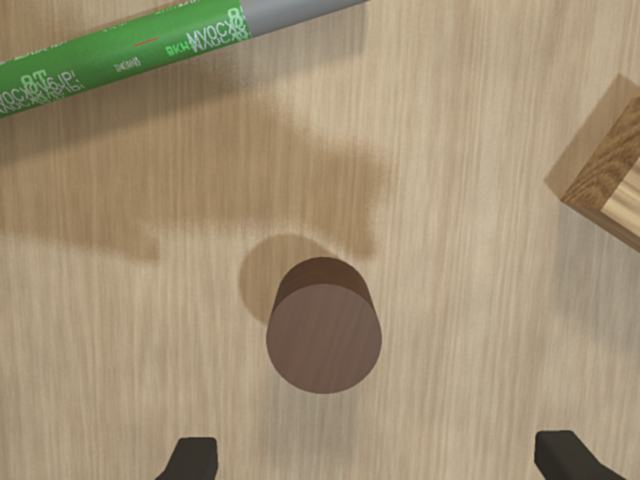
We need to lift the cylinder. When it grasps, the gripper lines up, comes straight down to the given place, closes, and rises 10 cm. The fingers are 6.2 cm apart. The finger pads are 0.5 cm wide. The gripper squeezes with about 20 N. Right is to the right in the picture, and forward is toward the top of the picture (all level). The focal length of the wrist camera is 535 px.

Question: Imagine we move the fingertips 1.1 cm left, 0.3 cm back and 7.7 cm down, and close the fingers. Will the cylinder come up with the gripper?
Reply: Yes.

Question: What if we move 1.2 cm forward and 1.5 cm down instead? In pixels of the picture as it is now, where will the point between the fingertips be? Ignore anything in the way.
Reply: (369, 360)

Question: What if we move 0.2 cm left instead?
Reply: (363, 450)

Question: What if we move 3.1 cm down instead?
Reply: (362, 379)

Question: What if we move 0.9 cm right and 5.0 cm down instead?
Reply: (389, 350)

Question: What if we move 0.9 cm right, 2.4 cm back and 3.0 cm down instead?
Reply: (397, 465)

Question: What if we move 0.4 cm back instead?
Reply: (375, 470)
